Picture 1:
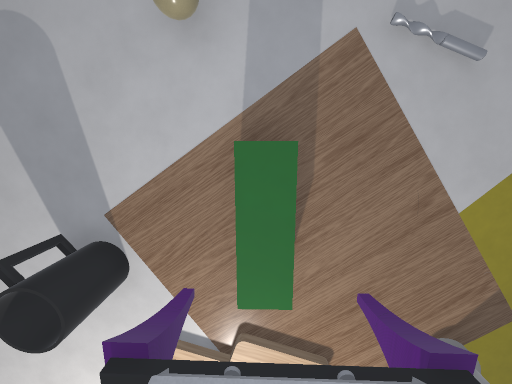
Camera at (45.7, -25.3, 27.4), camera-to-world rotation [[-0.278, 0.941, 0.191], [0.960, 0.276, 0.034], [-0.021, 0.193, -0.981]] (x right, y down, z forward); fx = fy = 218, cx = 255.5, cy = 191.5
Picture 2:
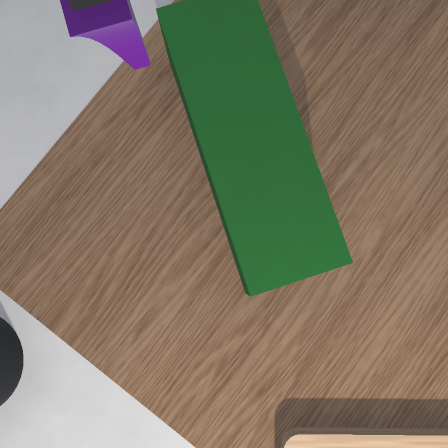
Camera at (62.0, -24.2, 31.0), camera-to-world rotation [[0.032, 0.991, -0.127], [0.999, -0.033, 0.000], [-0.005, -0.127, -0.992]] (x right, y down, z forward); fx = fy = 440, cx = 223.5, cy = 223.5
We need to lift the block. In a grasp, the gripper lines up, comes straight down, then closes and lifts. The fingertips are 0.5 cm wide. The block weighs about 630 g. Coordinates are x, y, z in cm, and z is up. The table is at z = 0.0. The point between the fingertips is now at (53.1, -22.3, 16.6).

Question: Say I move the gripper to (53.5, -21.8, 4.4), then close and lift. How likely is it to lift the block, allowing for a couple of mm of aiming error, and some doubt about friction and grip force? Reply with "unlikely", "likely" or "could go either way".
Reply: likely

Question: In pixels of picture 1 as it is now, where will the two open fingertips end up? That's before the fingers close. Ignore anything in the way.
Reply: (230, 225) and (311, 227)

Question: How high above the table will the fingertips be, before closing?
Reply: 4.4 cm
